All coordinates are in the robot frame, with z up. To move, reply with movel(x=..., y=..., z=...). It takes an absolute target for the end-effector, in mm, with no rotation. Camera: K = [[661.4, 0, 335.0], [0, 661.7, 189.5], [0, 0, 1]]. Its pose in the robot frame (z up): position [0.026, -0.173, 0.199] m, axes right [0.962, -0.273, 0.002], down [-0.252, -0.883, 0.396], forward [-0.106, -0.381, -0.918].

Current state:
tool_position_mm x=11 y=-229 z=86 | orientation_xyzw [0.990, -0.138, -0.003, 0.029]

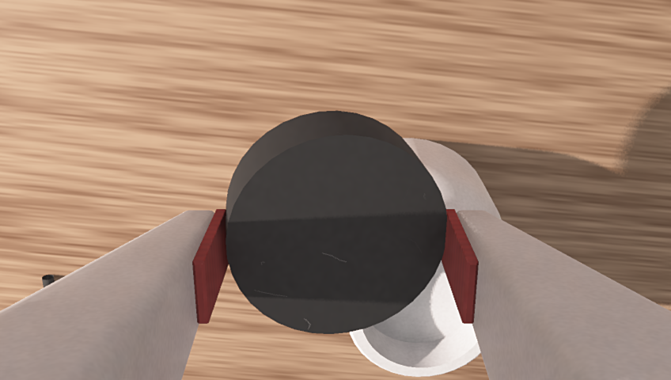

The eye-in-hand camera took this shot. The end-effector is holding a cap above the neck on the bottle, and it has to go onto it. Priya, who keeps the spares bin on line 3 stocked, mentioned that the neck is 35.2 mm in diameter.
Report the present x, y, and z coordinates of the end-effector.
x=11 y=-229 z=86
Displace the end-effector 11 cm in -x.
movel(x=-99, y=-229, z=86)
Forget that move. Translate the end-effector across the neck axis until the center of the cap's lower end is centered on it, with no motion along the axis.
movel(x=24, y=-263, z=86)
